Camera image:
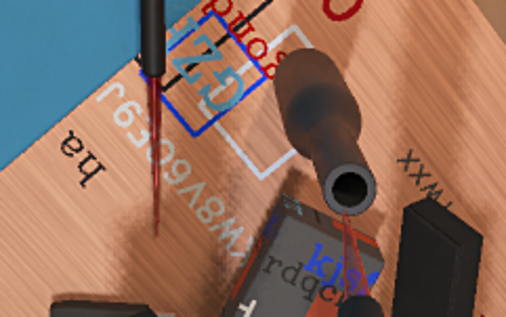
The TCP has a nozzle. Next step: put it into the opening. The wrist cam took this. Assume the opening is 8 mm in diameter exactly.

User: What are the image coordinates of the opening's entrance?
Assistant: (349,189)
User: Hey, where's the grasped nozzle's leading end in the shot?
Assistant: (345,212)
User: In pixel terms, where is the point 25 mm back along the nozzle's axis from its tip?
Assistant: (351,256)
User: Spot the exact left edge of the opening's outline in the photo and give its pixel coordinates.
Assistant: (331,190)
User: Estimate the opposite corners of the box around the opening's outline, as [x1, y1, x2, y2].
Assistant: [332, 172, 367, 207]
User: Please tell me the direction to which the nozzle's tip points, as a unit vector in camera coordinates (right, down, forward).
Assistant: [-0.06, -0.45, 0.89]
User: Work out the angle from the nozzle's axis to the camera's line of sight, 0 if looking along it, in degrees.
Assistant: 19
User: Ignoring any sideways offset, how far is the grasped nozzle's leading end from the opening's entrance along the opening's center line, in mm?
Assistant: Hard to tell when looking along the axis: probably 2 to 34 mm. A side view would help.
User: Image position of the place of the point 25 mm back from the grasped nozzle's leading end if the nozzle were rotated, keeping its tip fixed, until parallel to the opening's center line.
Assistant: (357,245)
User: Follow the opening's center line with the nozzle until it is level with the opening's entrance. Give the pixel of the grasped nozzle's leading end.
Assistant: (333,179)
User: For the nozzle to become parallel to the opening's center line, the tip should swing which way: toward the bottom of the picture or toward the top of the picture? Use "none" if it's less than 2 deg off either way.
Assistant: Down
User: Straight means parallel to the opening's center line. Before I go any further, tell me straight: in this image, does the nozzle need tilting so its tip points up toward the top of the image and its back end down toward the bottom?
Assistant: No
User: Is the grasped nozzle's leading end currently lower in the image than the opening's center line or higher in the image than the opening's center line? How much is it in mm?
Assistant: 2 mm higher
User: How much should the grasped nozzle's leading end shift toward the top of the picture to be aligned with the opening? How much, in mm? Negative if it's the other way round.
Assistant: -2
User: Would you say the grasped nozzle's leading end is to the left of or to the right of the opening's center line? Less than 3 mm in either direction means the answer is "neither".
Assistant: Left
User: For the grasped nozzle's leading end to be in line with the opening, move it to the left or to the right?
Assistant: Right
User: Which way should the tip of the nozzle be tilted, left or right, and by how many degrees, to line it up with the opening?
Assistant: Left, 2 degrees
